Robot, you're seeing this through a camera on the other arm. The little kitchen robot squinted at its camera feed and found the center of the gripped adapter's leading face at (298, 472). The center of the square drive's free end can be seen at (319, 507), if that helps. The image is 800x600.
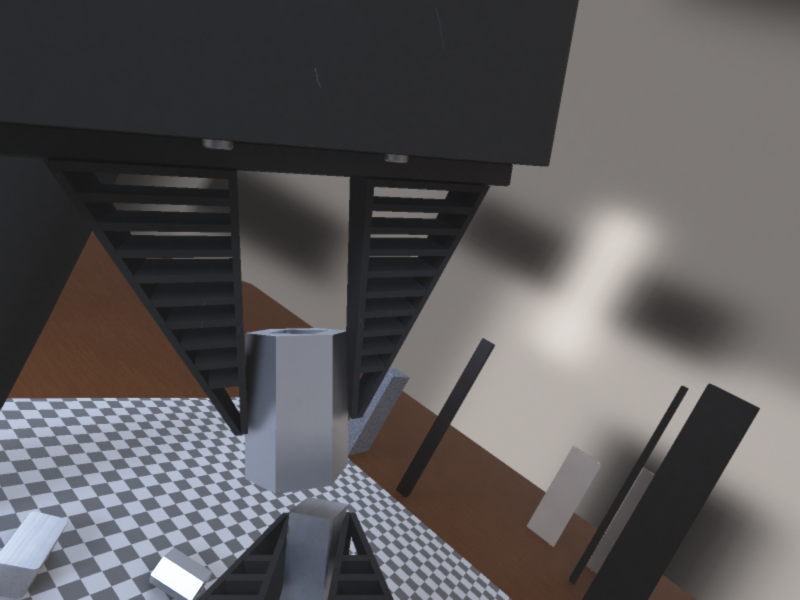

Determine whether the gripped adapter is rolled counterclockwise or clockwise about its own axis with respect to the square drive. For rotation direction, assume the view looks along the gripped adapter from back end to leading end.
Counterclockwise

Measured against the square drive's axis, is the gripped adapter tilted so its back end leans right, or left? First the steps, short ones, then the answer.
Leading end at (298, 472)
30 mm back along its center line: (298, 366)
If it were straight, that would be at (310, 365)
The difference has a component of 11.2 px left
At about 3.55 px/mm, that's 11.2 / 3.55 = 3.2 mm
Its back end leans asin(3.2 / 30) = 6° that way, so its leading end points right
Answer: Left

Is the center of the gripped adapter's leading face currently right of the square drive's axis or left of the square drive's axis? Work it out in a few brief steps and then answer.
Leading end at (298, 472), square drive at (319, 507)
Gap along the axis ≈ 9.1 mm
Pushed straight on, it lands at (294, 505)
Its miss has a component of 25.1 px left
Scale that way ≈ 3.61 px/mm
Offset = 25.1 / 3.61 = 7.0 mm
Answer: Left

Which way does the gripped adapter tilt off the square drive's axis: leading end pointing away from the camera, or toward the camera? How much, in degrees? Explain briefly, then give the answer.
If it were straight, the gripped adapter would be seen about 74° from end-on
It's seen about 68° from end-on
Its back end leans 74 - 68 = 6° toward the camera, so its leading end points away from the camera
Answer: 6° away

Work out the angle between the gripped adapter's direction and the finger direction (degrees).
19

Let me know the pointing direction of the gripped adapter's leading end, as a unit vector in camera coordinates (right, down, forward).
[-0.01, 1.00, 0.00]
